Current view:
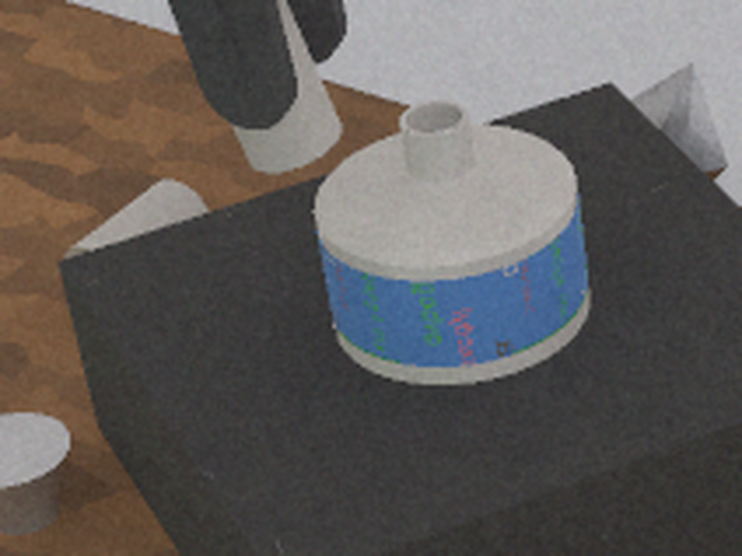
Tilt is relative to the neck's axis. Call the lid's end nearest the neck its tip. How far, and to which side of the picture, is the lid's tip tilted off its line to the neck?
13° to the right
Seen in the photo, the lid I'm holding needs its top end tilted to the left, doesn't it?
No
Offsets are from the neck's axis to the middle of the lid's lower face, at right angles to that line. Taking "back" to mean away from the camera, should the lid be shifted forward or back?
back
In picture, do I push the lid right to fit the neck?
Yes
